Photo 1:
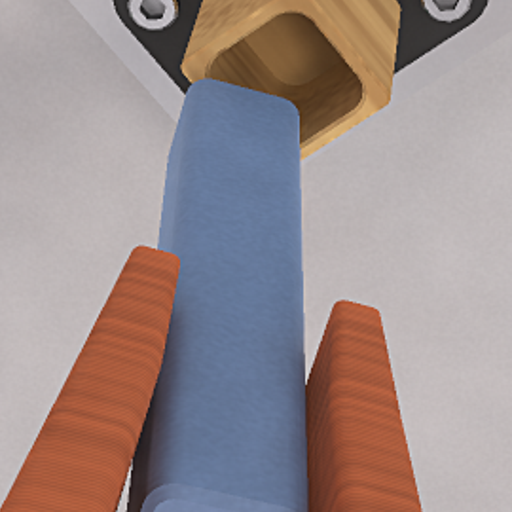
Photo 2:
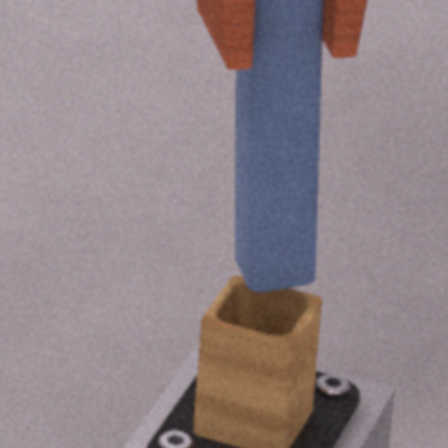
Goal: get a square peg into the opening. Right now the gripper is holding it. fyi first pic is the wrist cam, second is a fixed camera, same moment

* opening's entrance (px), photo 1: (286, 84)
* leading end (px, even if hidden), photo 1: (233, 136)
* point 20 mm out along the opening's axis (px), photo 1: (268, 164)
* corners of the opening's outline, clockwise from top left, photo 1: (197, 70), (296, 3), (373, 97), (275, 161)
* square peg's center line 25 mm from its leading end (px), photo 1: (228, 233)
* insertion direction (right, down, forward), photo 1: [0.02, -0.51, 0.86]
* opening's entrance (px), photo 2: (262, 308)
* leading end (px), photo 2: (274, 270)
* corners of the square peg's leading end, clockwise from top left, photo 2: (237, 256), (295, 247), (313, 284), (253, 293)
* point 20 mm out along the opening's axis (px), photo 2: (269, 217)
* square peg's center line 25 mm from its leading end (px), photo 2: (276, 163)
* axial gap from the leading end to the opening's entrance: 4 mm
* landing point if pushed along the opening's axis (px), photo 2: (273, 286)
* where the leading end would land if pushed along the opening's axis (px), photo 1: (237, 122)
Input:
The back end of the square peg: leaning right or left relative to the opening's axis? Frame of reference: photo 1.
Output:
right
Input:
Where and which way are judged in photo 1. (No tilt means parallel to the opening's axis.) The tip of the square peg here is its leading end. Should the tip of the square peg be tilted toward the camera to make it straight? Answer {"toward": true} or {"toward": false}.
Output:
{"toward": true}
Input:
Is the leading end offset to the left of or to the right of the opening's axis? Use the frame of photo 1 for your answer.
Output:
left
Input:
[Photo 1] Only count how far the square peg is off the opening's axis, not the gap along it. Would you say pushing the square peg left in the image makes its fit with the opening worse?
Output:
Yes
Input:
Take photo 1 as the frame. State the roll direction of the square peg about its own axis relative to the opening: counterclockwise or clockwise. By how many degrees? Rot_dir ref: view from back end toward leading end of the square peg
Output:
36° counterclockwise
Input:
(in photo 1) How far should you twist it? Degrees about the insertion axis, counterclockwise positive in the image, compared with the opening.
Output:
-36
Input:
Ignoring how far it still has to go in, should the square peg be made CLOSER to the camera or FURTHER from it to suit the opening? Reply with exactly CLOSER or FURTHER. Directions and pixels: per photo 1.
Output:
CLOSER
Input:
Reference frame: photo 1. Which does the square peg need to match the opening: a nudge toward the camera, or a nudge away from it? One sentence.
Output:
It needs a nudge toward the camera.
